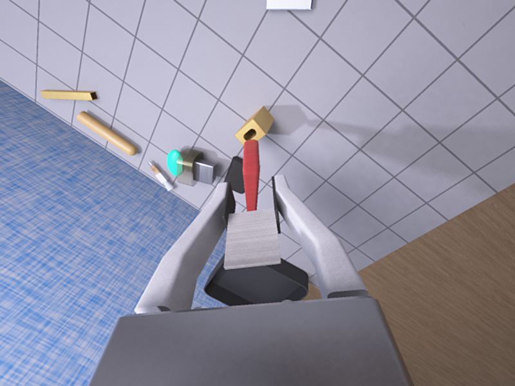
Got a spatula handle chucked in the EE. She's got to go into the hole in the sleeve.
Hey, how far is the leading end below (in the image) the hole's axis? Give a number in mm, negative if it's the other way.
1
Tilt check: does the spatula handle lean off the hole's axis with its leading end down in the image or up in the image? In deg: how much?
up, 7 deg
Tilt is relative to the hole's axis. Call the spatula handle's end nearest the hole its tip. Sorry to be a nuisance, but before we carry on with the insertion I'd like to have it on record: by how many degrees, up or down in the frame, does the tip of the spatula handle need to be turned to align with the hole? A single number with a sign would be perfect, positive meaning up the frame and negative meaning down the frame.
-7°
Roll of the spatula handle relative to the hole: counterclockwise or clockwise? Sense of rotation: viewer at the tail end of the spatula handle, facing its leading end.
clockwise
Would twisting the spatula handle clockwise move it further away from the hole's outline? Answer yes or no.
Yes
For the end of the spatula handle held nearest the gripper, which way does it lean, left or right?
right
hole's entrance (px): (249, 134)
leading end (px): (251, 141)
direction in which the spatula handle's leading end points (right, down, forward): [-0.02, -0.65, 0.76]
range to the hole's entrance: 24.7 cm
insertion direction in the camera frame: [0.22, -0.53, 0.82]
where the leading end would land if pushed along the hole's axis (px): (254, 136)
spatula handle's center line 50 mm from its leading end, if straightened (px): (236, 164)
